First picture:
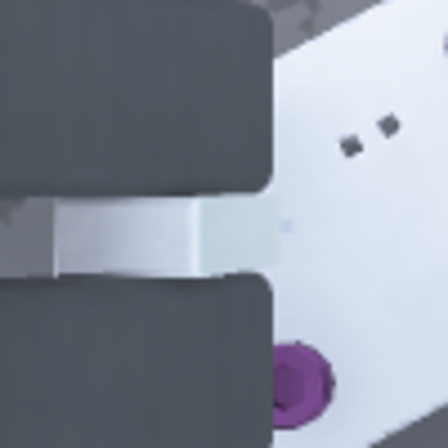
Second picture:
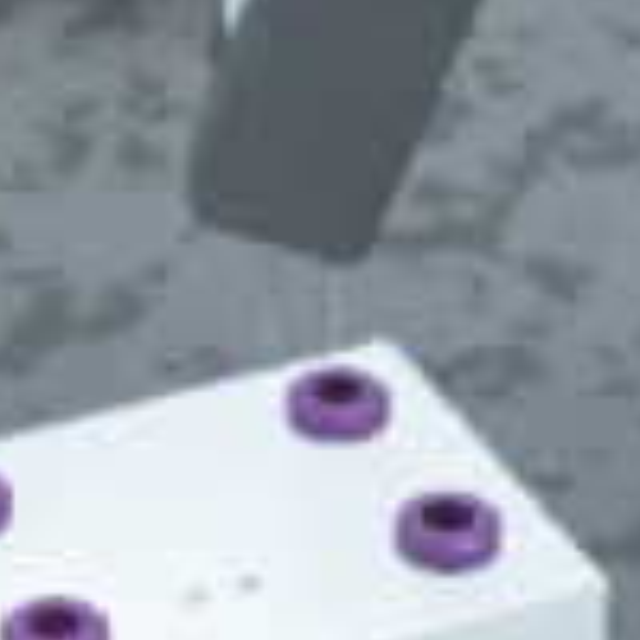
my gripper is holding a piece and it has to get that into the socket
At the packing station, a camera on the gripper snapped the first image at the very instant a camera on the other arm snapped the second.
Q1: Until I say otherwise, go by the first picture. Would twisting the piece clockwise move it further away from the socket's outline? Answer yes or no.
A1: Yes
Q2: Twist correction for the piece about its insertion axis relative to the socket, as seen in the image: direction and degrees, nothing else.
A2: counterclockwise 29°
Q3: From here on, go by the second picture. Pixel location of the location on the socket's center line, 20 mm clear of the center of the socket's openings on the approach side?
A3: x=214, y=222
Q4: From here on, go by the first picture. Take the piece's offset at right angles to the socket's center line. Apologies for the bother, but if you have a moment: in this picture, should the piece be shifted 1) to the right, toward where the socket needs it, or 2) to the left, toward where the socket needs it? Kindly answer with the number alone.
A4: 1
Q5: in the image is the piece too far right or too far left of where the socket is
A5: too far left
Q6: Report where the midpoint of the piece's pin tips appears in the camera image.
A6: x=261, y=225
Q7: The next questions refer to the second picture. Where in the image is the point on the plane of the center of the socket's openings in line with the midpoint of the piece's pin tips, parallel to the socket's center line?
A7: x=301, y=528
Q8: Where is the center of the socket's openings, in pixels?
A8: x=221, y=588
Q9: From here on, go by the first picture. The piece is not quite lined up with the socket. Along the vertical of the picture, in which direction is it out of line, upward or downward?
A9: Downward
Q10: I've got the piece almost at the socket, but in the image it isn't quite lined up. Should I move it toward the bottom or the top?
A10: top
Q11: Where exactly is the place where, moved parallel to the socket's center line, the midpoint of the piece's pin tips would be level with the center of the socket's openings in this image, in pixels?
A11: x=311, y=221
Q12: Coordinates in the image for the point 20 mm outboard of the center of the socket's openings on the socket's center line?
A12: x=277, y=126
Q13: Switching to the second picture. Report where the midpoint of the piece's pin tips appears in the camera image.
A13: x=299, y=342
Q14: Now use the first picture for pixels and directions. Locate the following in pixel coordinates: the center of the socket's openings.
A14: x=369, y=135
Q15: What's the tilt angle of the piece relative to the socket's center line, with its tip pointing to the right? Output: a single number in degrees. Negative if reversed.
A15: 0
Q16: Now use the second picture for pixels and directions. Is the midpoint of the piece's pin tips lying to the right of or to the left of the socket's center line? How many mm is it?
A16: Right, 3.8 mm
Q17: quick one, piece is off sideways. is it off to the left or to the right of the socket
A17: to the right
